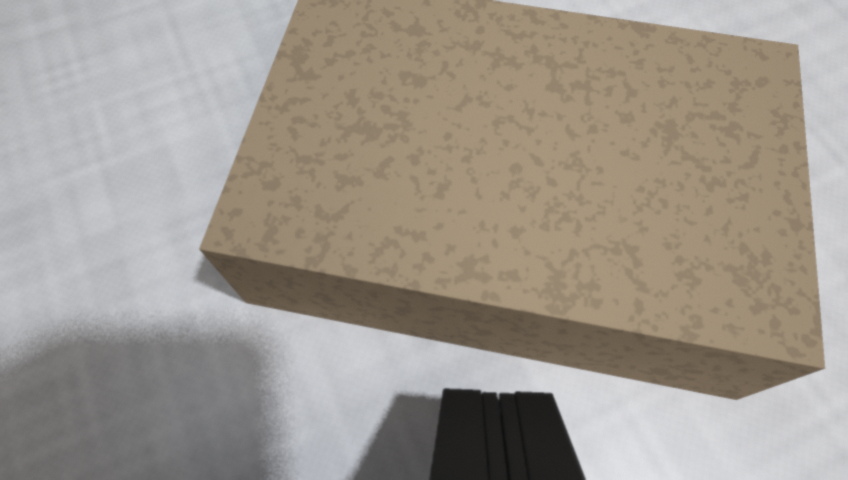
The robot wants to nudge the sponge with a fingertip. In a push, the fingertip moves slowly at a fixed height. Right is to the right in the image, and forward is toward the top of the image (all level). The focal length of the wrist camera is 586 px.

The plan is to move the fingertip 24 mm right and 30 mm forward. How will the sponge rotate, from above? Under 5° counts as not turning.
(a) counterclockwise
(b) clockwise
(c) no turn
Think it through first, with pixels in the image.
The push goes from [494, 427] to [622, 249].
In the image, it goes mostly up.
The center of mass is at [513, 178]. Projected to the push's height, it's at [516, 165].
The push's line passes right of the center of mass.
Pushing up, right of the center of mass, turns it counterclockwise.
Answer: a

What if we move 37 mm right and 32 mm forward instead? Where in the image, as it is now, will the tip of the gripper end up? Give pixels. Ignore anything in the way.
[695, 236]

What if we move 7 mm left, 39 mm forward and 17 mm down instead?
[441, 240]
